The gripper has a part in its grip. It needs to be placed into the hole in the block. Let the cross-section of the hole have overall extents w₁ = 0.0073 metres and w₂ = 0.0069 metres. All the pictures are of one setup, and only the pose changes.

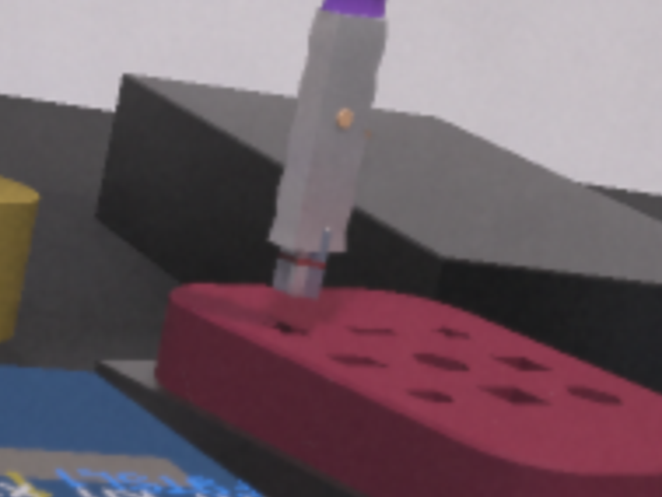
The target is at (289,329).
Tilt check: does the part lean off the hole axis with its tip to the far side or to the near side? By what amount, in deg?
0°
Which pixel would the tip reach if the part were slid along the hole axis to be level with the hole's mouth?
(289,329)

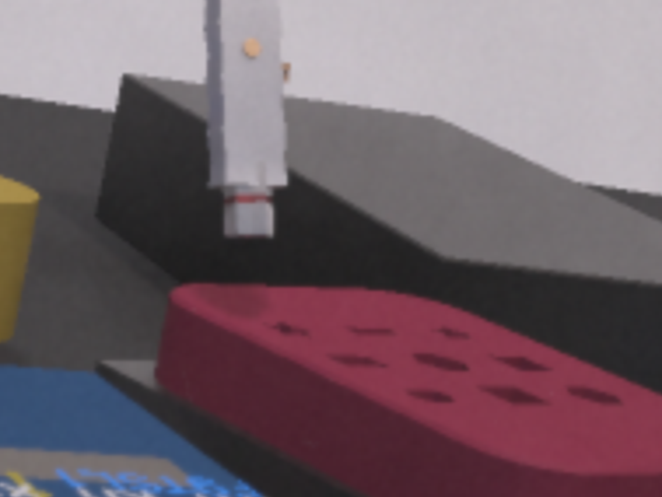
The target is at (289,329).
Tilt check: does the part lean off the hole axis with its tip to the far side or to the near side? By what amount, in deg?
15° to the near side
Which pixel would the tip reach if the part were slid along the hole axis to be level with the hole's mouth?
(231,327)

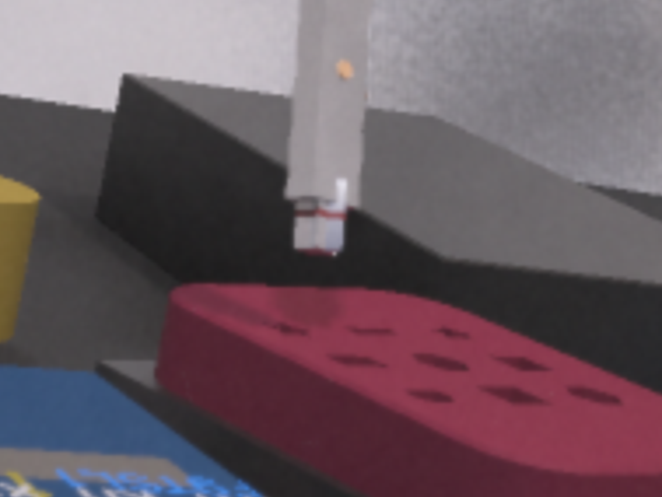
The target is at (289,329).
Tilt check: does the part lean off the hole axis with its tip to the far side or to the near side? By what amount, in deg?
21° to the near side
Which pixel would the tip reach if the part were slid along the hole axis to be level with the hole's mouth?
(301,335)

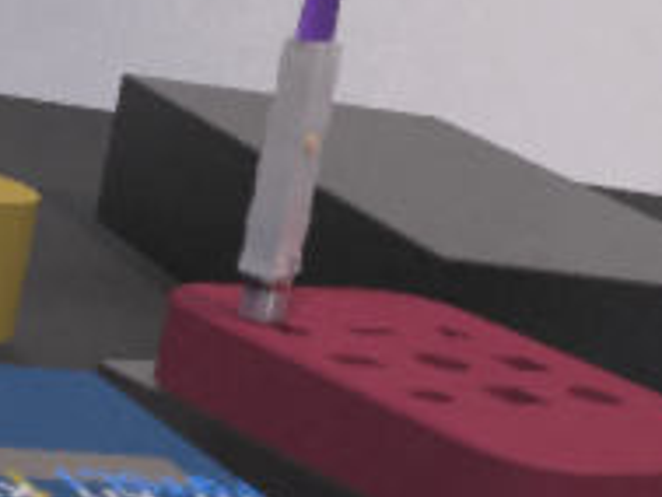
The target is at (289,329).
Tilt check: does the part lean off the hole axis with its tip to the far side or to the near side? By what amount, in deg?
0°
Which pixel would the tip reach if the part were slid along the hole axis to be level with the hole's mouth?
(258,321)

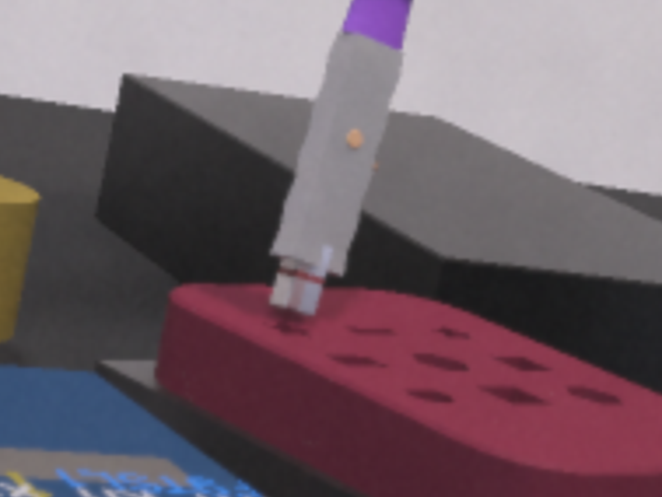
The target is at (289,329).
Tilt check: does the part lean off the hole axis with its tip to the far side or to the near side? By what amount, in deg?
16° to the near side
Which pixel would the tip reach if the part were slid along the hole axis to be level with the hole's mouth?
(291,322)

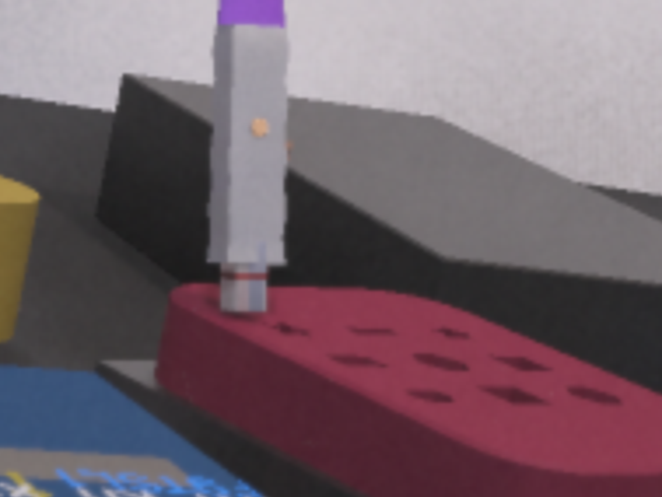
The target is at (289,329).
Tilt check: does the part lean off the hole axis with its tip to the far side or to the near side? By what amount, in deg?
11° to the near side
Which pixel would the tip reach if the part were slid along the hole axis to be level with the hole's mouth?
(243,319)

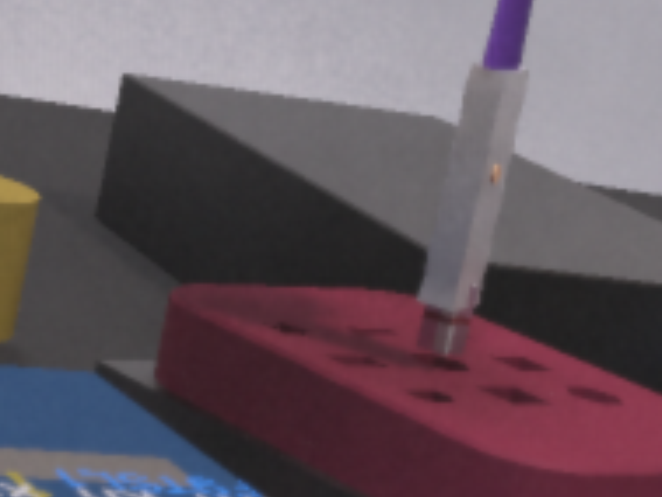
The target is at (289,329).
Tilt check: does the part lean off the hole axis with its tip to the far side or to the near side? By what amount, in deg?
1° to the far side
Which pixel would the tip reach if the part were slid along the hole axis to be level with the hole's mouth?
(433,368)
